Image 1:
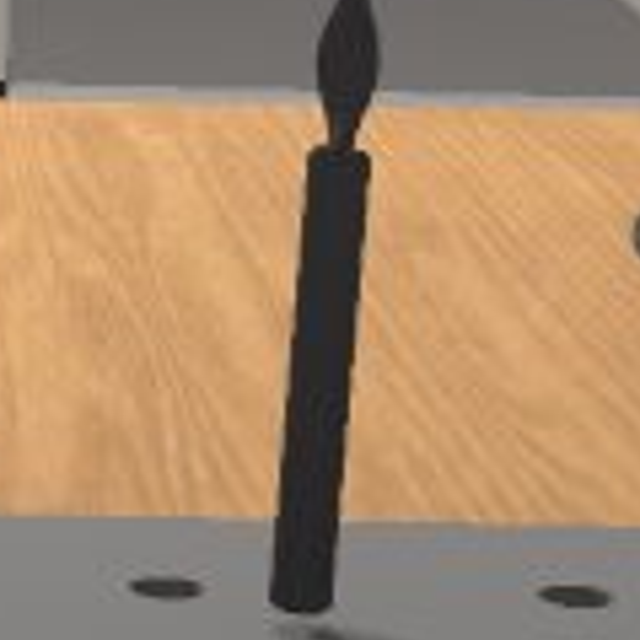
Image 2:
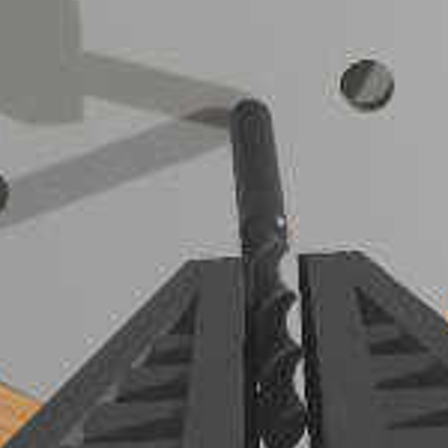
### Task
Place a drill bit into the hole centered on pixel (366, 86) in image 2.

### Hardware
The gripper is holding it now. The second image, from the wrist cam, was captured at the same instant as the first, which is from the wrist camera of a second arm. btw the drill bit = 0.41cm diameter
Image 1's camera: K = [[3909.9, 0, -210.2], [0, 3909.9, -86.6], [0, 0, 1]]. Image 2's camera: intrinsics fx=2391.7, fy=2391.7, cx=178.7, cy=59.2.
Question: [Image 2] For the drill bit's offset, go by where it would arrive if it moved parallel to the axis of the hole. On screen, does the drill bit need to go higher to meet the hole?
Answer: Yes
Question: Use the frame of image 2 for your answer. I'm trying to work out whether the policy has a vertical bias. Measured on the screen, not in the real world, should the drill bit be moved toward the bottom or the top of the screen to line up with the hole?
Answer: Top
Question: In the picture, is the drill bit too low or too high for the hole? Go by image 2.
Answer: It's too low in the picture.
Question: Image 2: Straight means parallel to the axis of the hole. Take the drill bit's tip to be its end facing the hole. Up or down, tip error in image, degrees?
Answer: Up 5°
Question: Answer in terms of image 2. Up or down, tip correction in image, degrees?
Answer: Down 5°
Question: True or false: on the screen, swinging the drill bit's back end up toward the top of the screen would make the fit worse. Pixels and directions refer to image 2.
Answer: False
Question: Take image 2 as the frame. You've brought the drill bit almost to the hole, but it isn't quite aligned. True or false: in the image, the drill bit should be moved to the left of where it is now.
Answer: False
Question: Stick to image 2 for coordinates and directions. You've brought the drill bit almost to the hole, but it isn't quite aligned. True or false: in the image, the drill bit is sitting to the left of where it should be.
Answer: True
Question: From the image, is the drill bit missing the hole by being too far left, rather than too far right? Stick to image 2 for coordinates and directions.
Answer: Yes
